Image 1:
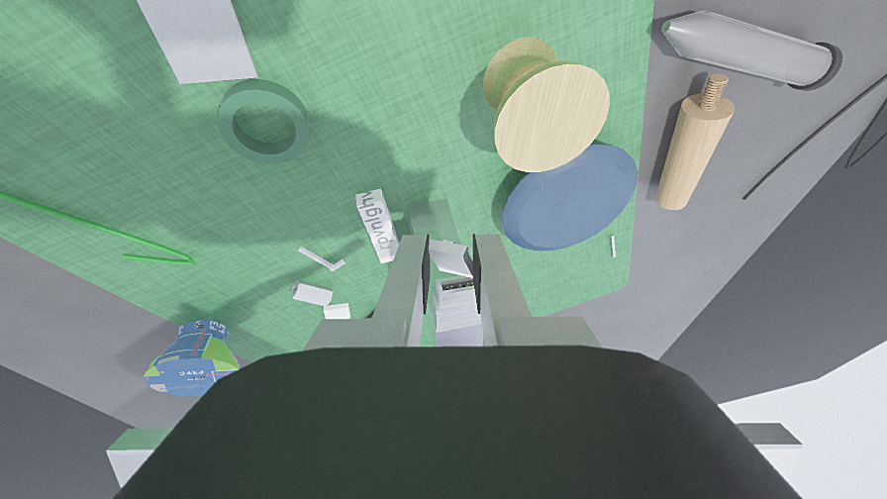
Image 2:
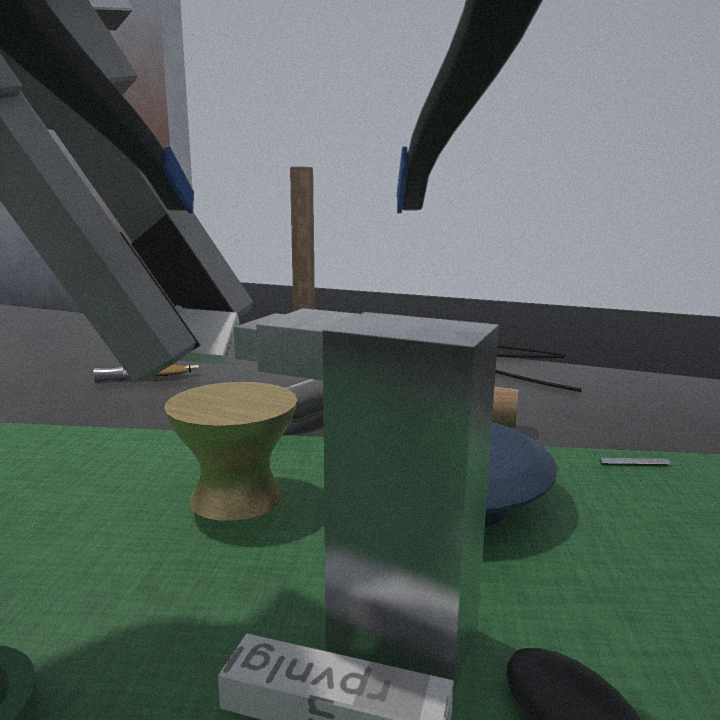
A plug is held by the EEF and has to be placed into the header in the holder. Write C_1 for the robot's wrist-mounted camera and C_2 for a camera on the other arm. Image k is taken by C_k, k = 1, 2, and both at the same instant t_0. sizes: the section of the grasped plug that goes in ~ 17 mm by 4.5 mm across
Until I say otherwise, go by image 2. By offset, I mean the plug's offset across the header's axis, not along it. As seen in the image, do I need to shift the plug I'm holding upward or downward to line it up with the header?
upward

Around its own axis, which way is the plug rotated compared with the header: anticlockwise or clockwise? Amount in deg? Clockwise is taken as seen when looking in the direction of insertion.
Clockwise, 36°

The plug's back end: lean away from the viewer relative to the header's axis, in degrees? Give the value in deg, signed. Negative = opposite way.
-19

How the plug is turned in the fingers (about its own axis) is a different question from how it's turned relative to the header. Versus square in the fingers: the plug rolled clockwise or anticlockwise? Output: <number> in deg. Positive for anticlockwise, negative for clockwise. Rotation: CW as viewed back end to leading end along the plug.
-23
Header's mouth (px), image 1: [460, 283]
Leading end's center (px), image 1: [458, 270]
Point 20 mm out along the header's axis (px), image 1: [461, 256]
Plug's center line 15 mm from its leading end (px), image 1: [448, 253]
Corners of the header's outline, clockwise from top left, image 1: [440, 282], [476, 275], [479, 284], [442, 290]
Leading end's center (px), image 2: [232, 338]
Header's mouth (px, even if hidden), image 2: [256, 335]
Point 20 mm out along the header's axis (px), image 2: [202, 328]
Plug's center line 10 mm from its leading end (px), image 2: [200, 335]
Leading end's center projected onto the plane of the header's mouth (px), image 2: [254, 341]
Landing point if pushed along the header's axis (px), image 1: [457, 280]

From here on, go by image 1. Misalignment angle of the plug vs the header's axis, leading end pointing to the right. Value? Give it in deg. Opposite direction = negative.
17

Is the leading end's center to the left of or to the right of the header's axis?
Left

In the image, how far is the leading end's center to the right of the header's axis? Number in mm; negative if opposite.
-1
